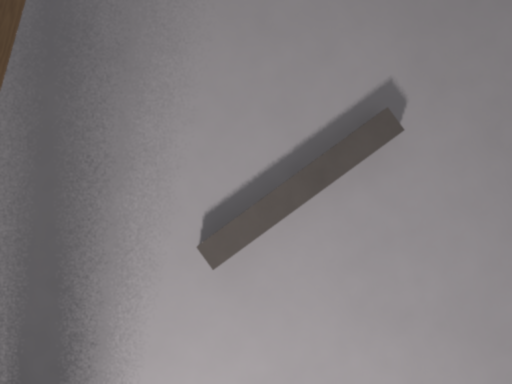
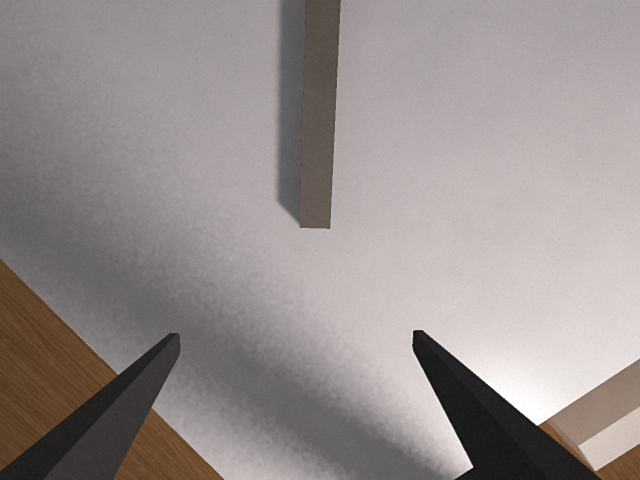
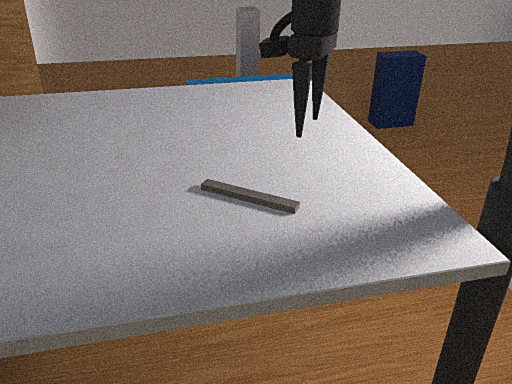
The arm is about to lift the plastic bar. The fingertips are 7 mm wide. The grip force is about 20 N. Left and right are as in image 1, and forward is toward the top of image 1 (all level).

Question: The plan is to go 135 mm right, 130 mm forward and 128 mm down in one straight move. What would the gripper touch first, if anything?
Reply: Nothing
